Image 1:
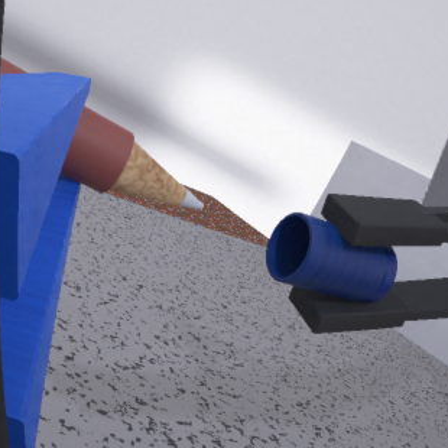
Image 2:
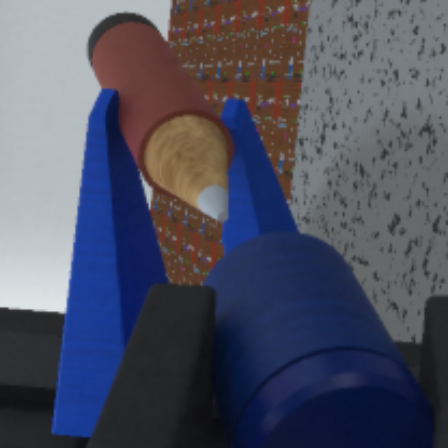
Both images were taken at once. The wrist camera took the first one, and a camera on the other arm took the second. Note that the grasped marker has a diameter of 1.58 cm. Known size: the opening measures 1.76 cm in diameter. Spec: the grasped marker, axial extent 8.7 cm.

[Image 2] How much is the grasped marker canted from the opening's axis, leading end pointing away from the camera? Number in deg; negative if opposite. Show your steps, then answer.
Leading end at (222,217)
50 mm back along its center line: (157,104)
If it were straight, that would be at (185,117)
The difference has a component of 22.9 px nearer to the camera
At about 5.17 px/mm, that's 22.9 / 5.17 = 4.4 mm
Its back end leans asin(4.4 / 50) = 5° that way, so its leading end points further from the camera
=> +5
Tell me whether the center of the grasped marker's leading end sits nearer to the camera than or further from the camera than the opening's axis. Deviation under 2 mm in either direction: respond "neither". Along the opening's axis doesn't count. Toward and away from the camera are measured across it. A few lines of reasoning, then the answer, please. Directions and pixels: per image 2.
Image 2: leading end at (222,217), opening at (277,306)
Image 1: leading end at (201,207), opening at (287,246)
Let g be the gap along the axis, d the offset away from image 2's camera, and s the offset to the right in image 2
s ≈ -2.4 mm
In image 2 it looks 15.1 mm out along the axis: 0.48 g - 0.88 d - 0.02 s = 15.1
In image 1 it looks 23.0 mm out along the axis: 0.8 g - 0.44 d + 0.42 s = 23.0
Solving: g = 29.4 mm, d = -1.1 mm
=> neither
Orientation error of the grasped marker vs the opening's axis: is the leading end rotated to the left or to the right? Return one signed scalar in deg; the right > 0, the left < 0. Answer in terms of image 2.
+4
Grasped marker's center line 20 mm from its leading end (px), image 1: (132,171)
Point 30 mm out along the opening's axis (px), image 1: (194,215)
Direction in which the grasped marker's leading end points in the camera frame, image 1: [0.79, 0.49, 0.37]
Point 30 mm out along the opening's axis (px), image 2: (240,216)
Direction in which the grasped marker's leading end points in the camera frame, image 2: [0.39, 0.33, -0.86]
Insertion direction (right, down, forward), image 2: [0.30, 0.28, -0.91]
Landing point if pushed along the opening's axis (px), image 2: (256,306)
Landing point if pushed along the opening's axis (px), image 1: (292,238)
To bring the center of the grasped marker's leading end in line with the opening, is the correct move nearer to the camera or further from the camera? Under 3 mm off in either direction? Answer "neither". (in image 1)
neither
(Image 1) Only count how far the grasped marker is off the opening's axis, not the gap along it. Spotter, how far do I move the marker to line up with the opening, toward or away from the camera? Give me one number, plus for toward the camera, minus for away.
-0.8 mm
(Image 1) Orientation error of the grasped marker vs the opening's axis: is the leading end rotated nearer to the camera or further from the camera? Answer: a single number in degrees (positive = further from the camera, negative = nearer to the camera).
-1
